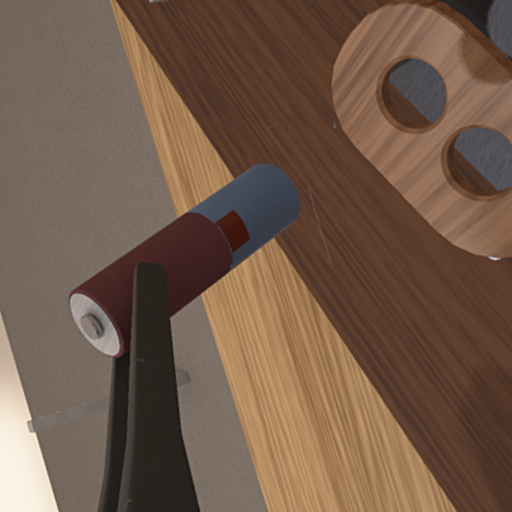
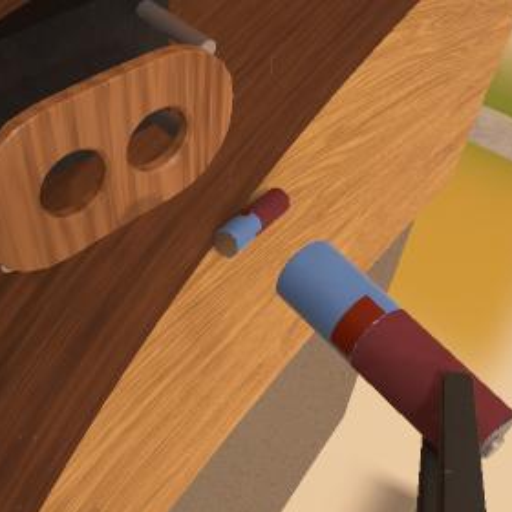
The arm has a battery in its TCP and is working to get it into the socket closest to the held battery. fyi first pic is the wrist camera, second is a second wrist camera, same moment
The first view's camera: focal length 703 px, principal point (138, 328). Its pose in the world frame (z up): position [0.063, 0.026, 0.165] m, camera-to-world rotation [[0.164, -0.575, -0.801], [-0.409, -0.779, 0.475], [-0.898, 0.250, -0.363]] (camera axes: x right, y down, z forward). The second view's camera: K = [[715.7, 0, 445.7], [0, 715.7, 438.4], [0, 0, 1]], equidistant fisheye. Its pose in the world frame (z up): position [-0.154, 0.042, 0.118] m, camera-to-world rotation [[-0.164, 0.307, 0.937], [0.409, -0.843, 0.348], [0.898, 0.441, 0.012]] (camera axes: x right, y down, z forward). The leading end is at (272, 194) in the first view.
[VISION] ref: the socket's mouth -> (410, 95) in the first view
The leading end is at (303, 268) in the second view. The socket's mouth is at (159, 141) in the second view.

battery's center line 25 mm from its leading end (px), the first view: (191, 254)
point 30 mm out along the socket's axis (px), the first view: (333, 146)
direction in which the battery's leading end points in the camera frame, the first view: [0.71, -0.54, 0.45]
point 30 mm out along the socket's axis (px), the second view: (240, 209)
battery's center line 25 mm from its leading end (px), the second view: (391, 351)
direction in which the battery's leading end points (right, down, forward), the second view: [-0.71, -0.68, 0.17]
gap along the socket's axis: 51 mm
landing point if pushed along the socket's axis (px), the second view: (154, 141)
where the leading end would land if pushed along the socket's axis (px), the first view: (413, 102)

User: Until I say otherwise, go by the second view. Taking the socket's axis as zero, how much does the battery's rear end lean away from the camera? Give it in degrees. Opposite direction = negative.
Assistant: -1

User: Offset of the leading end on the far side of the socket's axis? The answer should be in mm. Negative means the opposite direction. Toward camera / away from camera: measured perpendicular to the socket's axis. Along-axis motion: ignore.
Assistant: -2

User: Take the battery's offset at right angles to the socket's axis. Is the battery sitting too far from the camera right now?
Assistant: No

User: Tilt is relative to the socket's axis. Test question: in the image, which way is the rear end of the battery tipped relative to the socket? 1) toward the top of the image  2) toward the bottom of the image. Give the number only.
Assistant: 2

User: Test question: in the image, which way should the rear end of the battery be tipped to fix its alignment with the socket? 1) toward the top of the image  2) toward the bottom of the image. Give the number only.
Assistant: 1

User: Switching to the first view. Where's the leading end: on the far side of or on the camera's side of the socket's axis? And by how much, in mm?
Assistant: 0 mm

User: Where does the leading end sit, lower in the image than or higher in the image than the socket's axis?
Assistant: lower

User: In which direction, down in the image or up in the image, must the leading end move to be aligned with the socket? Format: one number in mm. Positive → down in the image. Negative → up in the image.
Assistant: -2
